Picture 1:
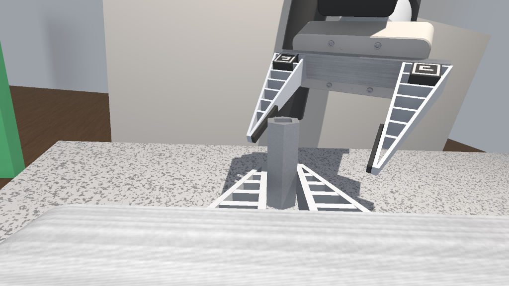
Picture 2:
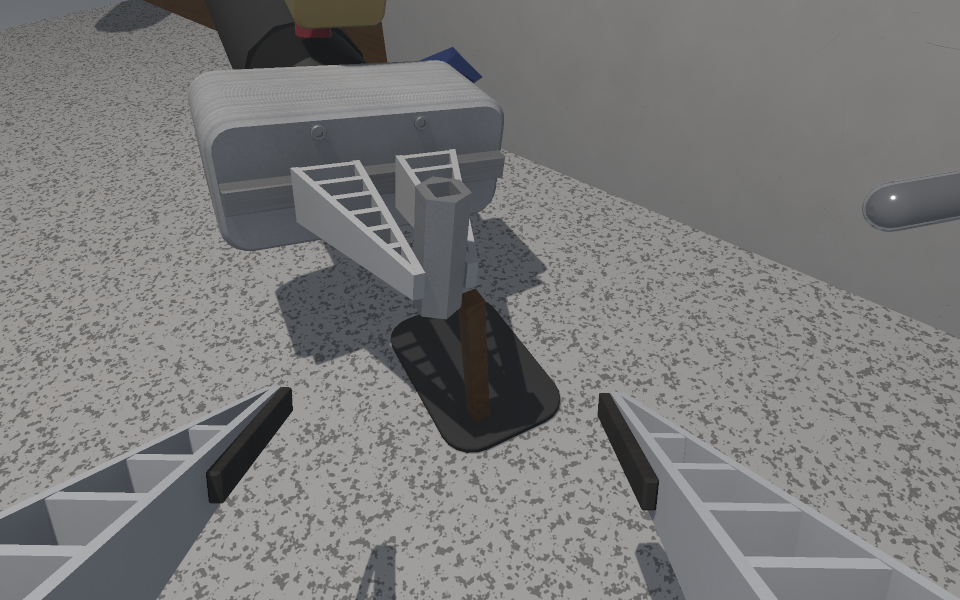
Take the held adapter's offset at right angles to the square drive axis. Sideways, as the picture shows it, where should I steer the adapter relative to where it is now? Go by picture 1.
Further left
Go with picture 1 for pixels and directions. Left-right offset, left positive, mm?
-10.7 mm
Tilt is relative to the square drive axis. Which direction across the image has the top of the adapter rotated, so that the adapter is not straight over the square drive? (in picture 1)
Left
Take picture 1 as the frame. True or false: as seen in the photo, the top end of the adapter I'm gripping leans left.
True
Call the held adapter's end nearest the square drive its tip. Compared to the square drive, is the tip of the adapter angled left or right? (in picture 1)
Right.
